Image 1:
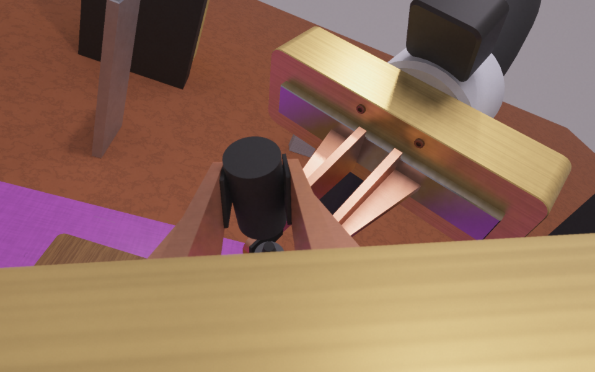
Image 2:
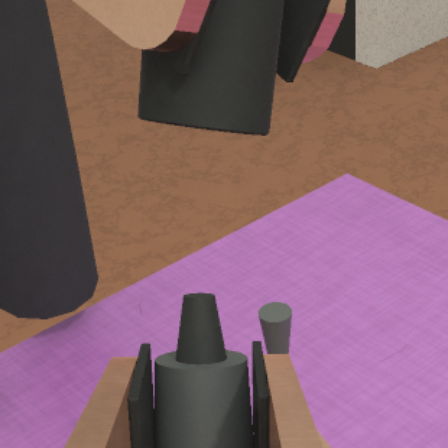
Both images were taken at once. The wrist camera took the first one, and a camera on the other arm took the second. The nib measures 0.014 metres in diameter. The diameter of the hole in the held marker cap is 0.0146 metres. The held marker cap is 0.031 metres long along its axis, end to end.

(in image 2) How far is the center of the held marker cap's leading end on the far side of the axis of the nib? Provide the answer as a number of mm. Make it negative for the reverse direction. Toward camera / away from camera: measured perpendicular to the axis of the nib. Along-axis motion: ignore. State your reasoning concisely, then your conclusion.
Image 2: leading end at (203, 126), nib at (199, 295)
Image 1: leading end at (262, 219), nib at (268, 246)
Let g be the gap along the axis, d the offset away from image 2's camera, and s the offset to the right in image 2
s ≈ 1.3 mm
In image 2 it looks 21.3 mm out along the axis: 0.99 g + 0.16 d = 21.3
In image 1 it looks 9.1 mm out along the axis: 0.43 g - 0.66 d + 0.62 s = 9.1
Solving: g = 21.3 mm, d = 1.3 mm
So: 1.3

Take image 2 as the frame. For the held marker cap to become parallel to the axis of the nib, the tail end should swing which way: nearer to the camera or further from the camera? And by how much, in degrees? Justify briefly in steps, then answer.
Leading end at (203, 126)
10 mm back along its center line: (211, 42)
If it were straight, that would be at (201, 42)
The difference has a component of 0.4 px nearer to the camera
At about 0.81 px/mm, that's 0.4 / 0.81 = 0.5 mm
Its tail end leans asin(0.5 / 10) = 3° that way, so its leading end points further from the camera
So: 3 degrees further

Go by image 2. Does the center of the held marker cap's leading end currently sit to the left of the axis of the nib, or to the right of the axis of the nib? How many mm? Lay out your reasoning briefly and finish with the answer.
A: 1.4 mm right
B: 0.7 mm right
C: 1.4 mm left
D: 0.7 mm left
Leading end at (203, 126), nib at (199, 295)
Gap along the axis ≈ 21.4 mm
Pushed straight on, it lands at (209, 293)
Its miss has a component of 10.1 px to the right
Scale that way ≈ 7.47 px/mm
Offset = 10.1 / 7.47 = 1.4 mm
So: A
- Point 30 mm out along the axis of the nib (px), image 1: (267, 206)
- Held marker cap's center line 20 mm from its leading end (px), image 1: (255, 181)
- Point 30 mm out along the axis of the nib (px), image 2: (190, 53)
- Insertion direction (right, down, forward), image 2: [0.00, 0.95, 0.31]
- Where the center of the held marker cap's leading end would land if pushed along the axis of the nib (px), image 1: (264, 246)
